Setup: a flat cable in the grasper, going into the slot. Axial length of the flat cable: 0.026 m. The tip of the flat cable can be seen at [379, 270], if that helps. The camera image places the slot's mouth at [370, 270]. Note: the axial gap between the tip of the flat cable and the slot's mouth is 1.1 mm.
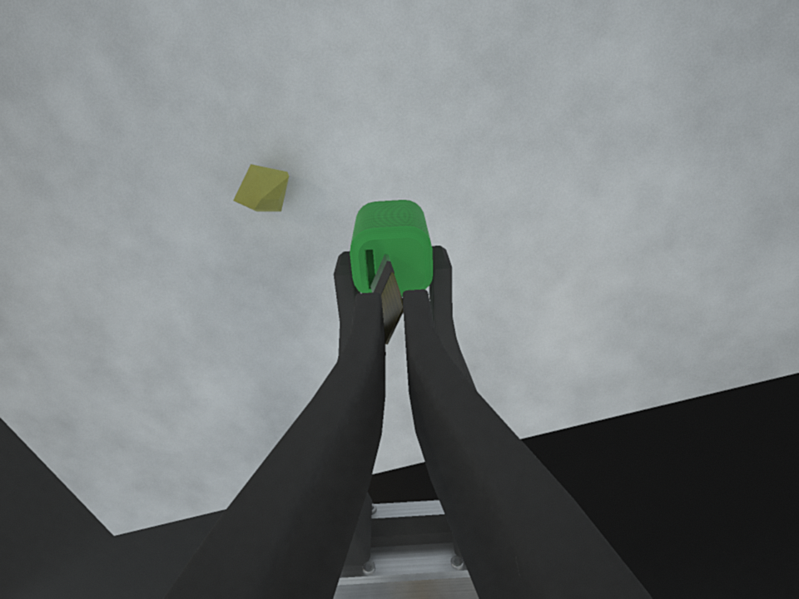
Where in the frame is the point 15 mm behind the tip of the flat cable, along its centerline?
[387, 300]

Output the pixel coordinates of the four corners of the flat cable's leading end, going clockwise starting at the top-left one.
[384, 253], [388, 254], [374, 287], [370, 286]

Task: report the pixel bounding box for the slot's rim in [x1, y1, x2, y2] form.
[364, 249, 376, 289]

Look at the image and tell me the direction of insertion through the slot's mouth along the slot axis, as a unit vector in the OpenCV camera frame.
[-0.03, -0.45, 0.89]

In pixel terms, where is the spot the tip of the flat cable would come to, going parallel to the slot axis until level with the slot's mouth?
[379, 269]

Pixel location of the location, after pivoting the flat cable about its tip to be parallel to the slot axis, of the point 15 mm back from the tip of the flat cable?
[378, 295]

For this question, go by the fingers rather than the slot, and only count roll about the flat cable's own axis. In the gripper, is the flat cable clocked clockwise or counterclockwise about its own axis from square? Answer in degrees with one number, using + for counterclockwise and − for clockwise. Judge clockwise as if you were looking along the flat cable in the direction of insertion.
-26

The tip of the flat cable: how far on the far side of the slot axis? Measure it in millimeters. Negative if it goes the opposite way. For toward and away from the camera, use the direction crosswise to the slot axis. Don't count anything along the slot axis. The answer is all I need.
-0.5

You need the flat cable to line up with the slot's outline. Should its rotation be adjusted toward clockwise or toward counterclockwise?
It should be adjusted toward counterclockwise.

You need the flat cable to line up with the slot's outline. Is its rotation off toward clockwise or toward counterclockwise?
It's off toward clockwise.

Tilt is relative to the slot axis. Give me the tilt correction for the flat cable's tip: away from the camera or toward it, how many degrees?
Away from the camera, 6°

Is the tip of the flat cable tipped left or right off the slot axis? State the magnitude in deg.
9° left

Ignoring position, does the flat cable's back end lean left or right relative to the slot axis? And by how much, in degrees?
9° right
